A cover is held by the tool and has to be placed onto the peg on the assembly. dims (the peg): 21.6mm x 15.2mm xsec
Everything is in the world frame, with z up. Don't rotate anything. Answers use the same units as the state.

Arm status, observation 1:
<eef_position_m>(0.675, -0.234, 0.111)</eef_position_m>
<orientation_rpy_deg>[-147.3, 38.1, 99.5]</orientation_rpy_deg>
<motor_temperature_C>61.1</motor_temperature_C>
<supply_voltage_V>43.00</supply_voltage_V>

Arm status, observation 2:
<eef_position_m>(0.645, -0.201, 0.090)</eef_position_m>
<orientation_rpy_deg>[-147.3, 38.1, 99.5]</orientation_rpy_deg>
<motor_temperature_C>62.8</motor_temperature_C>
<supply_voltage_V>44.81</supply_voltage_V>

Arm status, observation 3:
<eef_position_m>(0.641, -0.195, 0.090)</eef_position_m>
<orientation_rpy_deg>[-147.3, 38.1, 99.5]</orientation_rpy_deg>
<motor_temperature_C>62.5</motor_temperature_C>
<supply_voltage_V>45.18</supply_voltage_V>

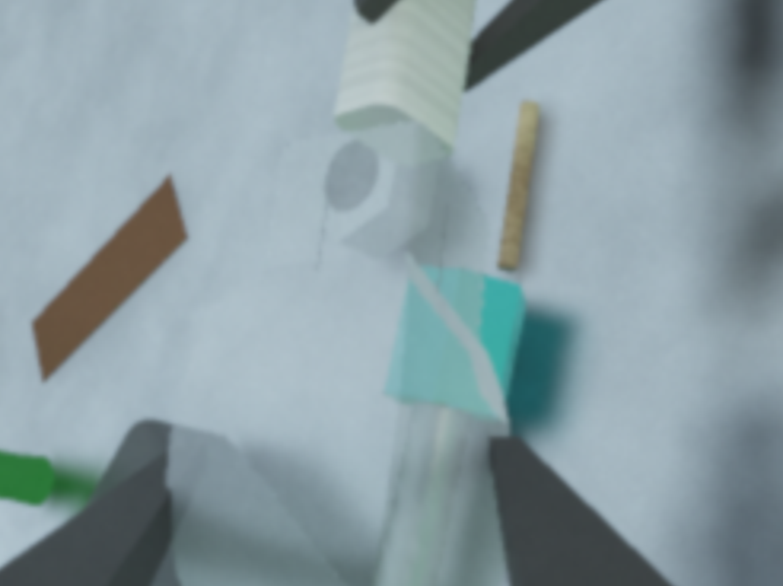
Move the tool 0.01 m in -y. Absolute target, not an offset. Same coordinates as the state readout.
(0.641, -0.205, 0.090)
